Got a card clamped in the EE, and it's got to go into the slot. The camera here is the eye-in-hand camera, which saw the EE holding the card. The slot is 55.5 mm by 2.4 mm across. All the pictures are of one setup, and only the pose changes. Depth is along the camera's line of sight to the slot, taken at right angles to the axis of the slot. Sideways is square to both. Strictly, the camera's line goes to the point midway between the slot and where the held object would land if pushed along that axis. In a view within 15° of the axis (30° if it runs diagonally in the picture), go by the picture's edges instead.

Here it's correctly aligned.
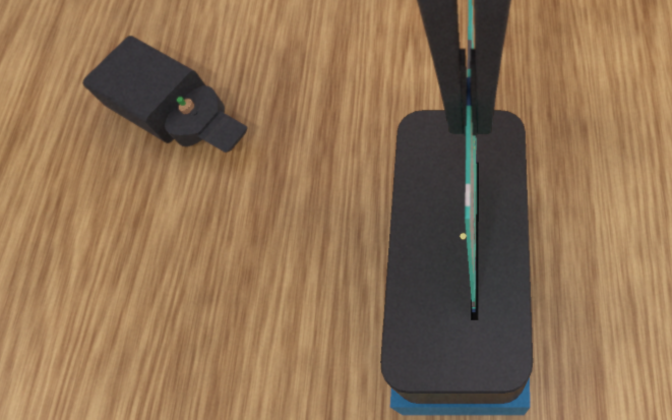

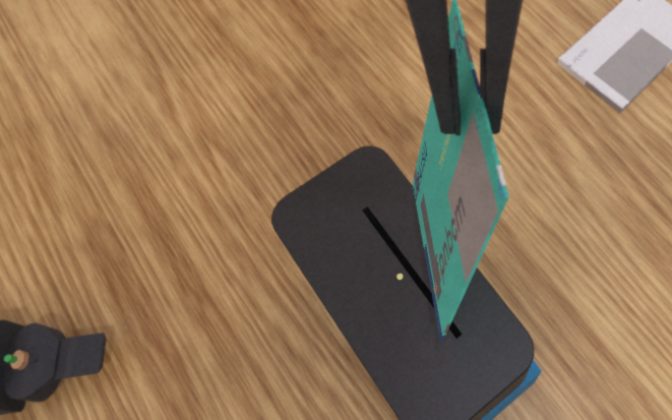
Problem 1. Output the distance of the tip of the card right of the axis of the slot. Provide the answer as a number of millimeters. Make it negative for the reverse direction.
6.5
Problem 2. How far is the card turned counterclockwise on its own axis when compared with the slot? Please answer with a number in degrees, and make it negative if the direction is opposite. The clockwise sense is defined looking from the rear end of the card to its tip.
-26.5
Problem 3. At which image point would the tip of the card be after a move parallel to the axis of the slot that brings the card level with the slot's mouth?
[430, 268]

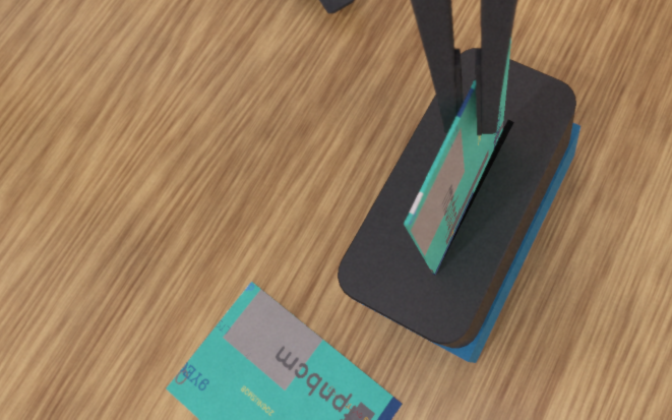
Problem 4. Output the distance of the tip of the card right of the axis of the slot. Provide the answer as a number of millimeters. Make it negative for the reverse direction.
-2.9
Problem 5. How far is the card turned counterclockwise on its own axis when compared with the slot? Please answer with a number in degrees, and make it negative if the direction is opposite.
2.7
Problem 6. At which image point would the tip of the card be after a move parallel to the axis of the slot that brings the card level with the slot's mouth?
[469, 200]

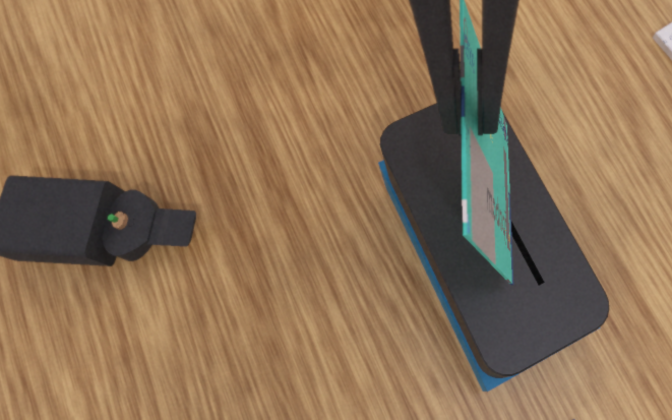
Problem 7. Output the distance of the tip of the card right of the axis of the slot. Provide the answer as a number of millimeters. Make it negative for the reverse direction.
0.6
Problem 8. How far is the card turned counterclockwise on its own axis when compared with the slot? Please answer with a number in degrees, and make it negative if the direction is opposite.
-26.0
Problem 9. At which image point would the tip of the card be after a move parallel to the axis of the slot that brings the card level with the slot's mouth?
[505, 214]

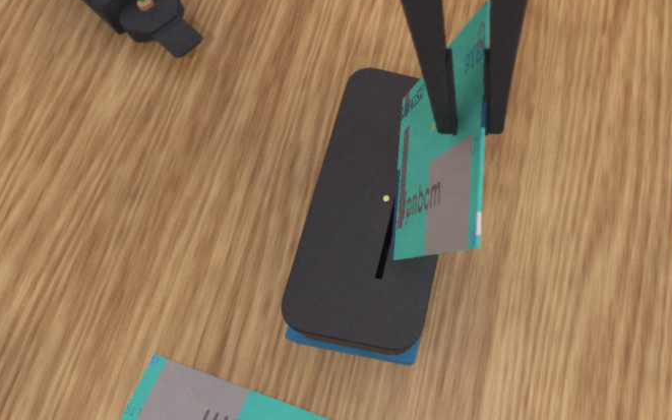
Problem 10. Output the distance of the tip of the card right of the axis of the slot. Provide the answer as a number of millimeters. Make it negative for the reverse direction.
-0.6
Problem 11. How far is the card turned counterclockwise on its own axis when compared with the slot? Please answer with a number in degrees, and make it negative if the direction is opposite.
9.9
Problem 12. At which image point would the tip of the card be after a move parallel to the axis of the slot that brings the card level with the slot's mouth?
[396, 192]

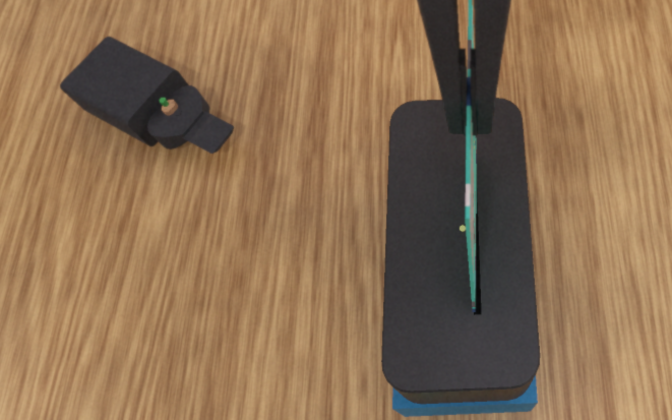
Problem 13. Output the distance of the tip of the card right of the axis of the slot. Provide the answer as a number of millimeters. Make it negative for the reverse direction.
-0.1
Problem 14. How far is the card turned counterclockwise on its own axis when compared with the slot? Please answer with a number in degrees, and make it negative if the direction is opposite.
-2.2
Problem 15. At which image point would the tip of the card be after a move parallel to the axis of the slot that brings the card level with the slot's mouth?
[474, 228]

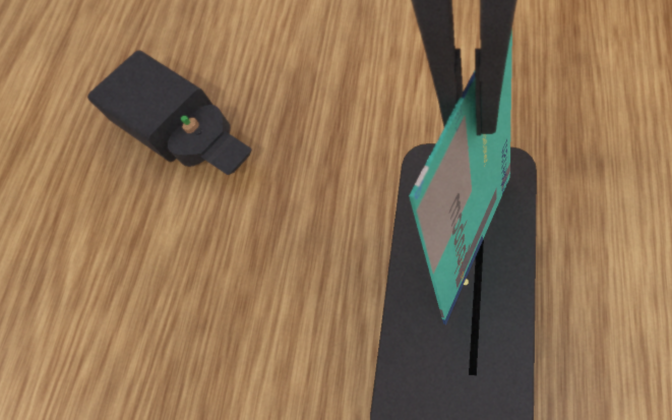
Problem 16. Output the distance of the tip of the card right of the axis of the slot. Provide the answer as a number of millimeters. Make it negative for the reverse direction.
1.0
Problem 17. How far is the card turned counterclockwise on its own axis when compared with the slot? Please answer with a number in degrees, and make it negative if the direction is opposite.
-19.2
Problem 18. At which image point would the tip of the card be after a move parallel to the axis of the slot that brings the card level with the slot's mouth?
[479, 249]

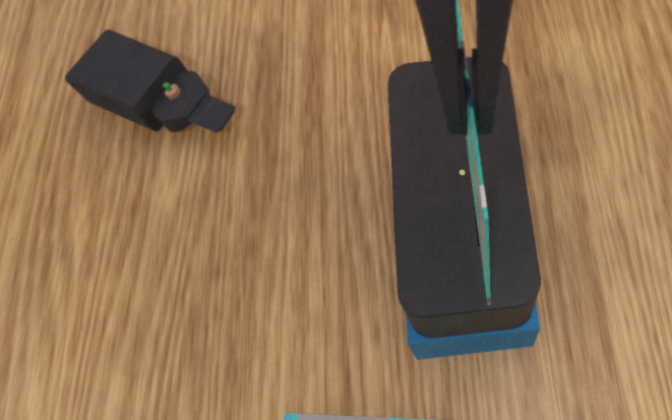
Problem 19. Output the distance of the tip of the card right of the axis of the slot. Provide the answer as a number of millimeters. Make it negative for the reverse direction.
1.1
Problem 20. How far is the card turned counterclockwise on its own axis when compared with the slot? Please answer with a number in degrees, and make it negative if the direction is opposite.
1.1
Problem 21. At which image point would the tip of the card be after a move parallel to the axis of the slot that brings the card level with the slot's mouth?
[478, 234]
